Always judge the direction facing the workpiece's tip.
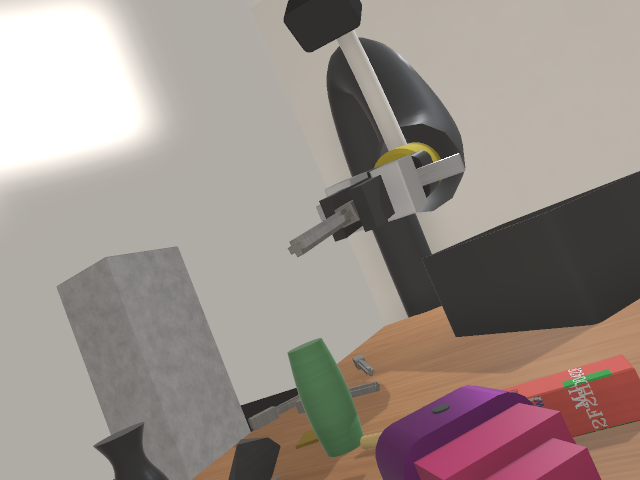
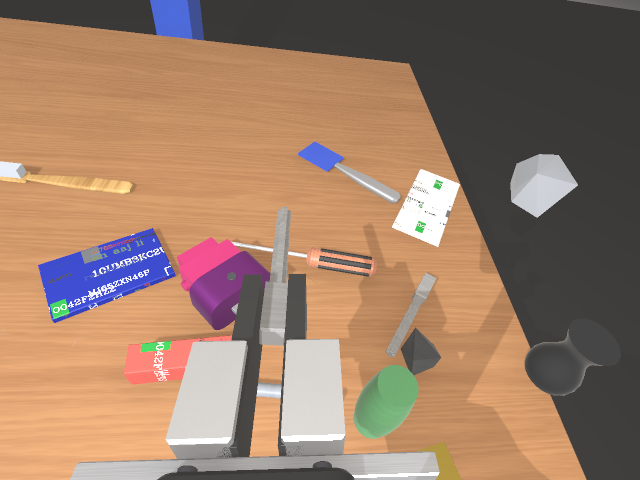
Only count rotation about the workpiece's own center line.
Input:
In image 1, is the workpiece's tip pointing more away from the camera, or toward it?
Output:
Toward

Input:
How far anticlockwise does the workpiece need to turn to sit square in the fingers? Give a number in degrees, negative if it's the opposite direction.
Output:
-7

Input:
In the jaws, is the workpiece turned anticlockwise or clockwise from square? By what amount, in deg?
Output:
Anticlockwise, 7°
